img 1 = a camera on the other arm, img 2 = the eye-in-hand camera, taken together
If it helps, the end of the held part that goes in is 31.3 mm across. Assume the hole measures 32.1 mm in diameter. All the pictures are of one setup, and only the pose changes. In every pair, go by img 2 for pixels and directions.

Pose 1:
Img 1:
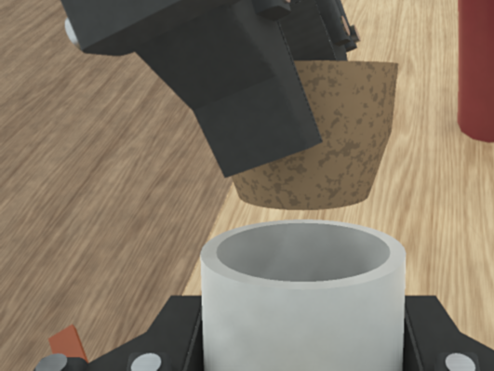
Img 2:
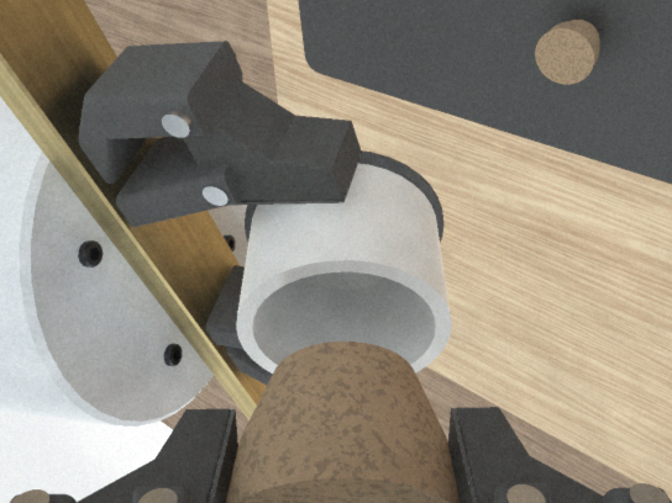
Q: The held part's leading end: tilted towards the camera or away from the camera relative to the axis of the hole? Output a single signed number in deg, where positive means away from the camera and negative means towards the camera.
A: 0
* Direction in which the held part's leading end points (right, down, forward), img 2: [-0.01, -0.68, 0.73]

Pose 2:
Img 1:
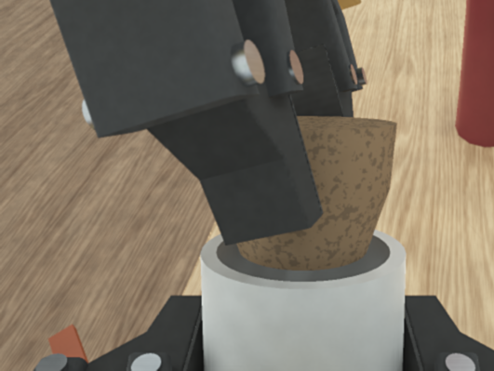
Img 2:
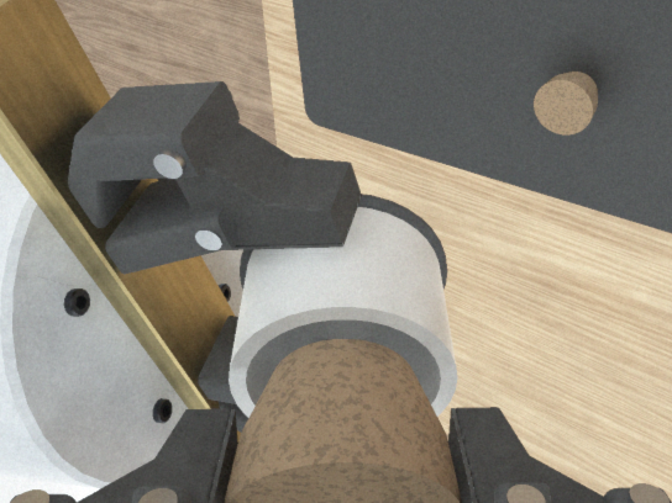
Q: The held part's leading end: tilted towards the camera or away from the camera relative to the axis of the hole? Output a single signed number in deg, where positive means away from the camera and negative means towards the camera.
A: 0
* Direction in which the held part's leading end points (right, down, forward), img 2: [-0.02, -0.62, 0.78]

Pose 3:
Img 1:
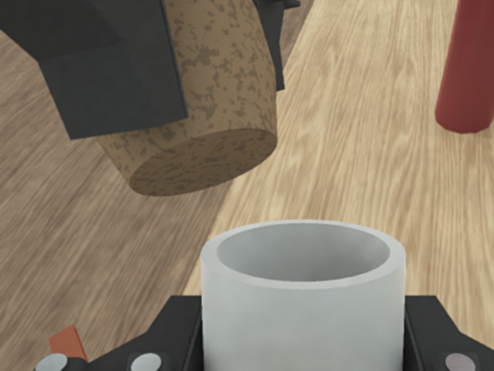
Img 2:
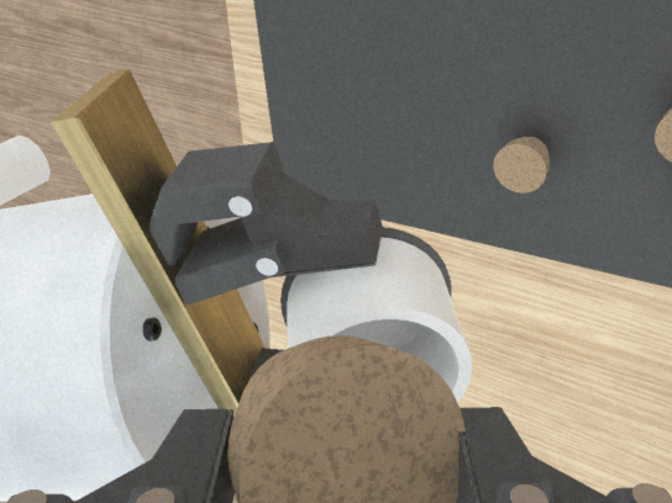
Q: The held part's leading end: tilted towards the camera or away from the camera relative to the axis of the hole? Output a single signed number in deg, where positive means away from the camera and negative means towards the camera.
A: 27
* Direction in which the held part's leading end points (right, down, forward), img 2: [-0.40, -0.03, 0.92]

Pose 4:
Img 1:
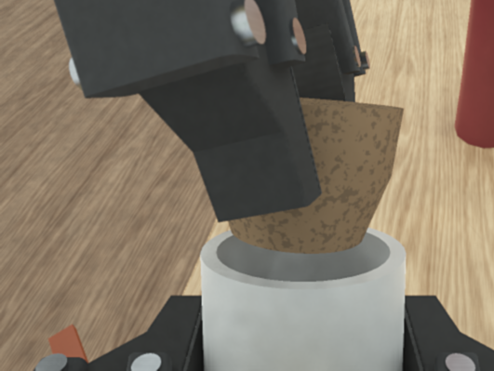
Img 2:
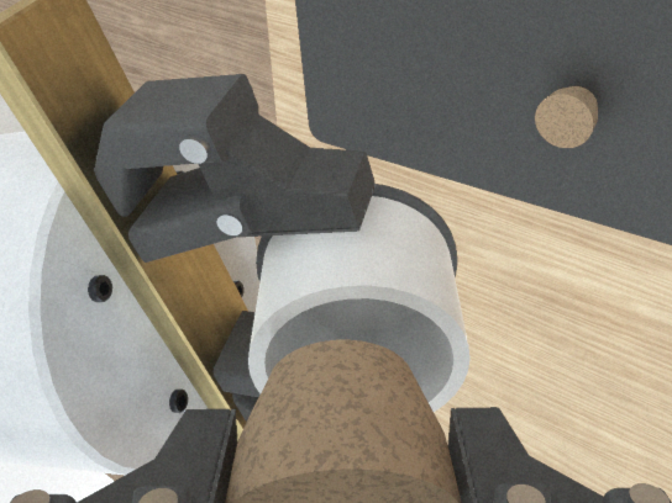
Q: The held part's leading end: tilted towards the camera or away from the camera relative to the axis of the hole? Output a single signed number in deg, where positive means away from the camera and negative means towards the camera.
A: -4
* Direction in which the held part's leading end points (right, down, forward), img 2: [-0.04, -0.65, 0.76]

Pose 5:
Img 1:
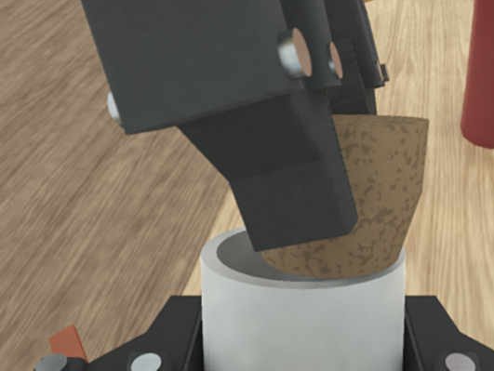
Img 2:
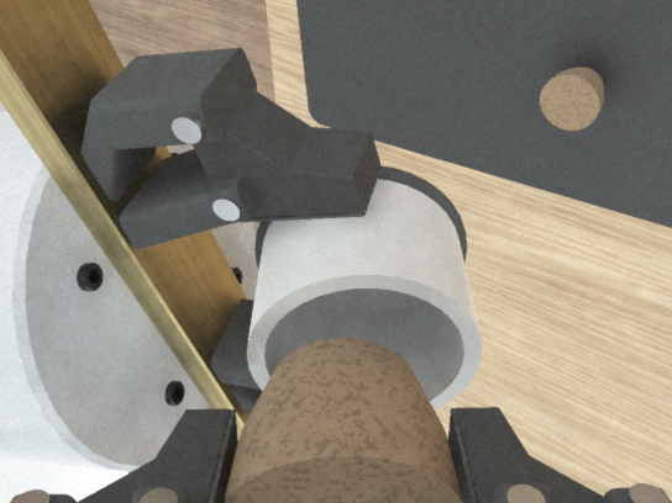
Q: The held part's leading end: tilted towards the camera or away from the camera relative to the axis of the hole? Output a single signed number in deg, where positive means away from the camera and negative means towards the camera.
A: 1
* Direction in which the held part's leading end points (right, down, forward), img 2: [-0.03, -0.60, 0.80]

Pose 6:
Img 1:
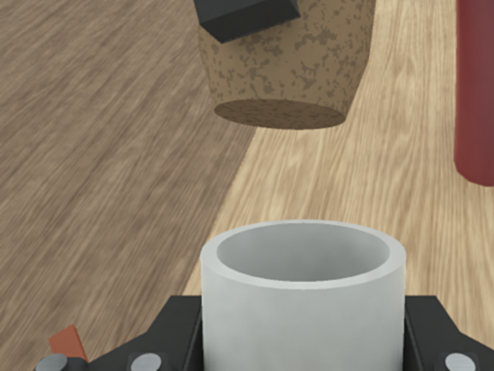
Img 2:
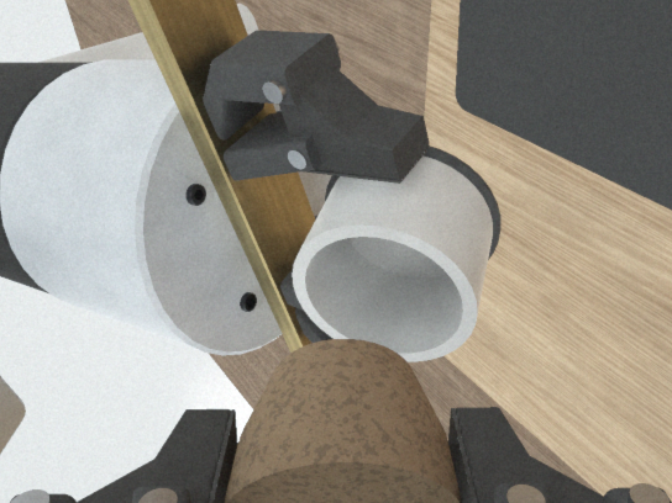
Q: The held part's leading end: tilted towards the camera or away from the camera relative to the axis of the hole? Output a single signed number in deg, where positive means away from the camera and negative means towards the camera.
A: 5
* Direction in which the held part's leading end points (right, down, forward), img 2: [-0.02, -0.62, 0.78]
